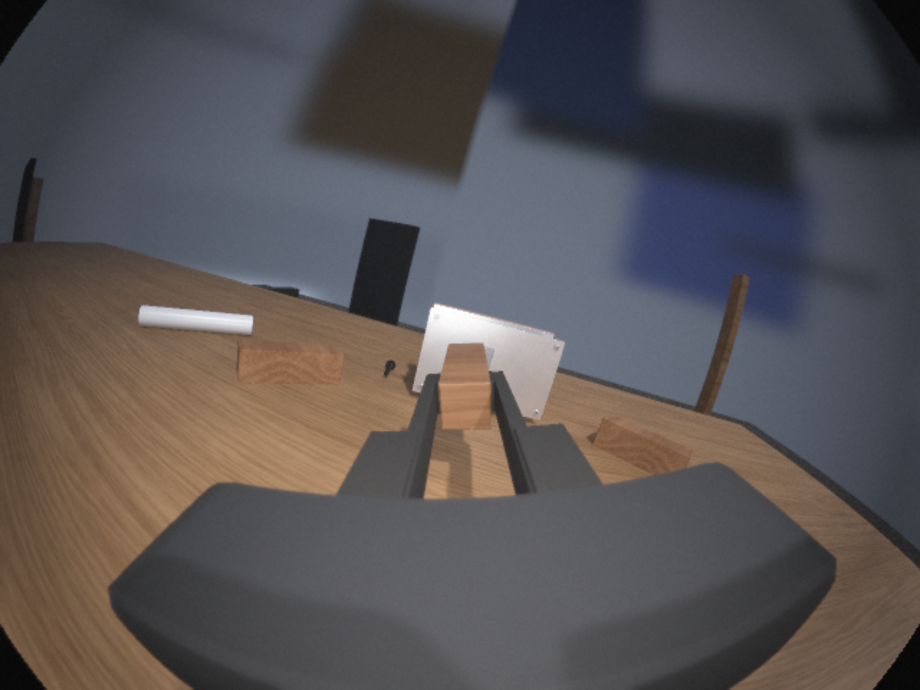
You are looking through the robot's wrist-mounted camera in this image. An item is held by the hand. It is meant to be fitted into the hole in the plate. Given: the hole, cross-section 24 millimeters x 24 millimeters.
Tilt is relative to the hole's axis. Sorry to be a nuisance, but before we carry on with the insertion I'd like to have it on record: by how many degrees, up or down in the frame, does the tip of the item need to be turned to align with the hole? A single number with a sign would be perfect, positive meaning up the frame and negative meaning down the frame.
-3°
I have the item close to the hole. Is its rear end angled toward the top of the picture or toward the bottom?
Bottom
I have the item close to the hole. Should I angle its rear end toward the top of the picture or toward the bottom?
Top
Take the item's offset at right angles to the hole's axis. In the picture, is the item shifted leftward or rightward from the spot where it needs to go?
It's shifted leftward.
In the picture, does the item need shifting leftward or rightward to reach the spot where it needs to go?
It needs shifting rightward.
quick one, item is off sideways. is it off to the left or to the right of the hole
to the left
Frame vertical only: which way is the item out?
Toward the top
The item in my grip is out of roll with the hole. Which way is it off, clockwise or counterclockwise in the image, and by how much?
Counterclockwise, by 17°.
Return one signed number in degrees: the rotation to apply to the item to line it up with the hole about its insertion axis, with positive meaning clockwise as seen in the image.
17
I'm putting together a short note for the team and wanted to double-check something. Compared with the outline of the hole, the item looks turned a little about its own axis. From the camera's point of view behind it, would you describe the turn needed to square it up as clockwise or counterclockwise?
Clockwise
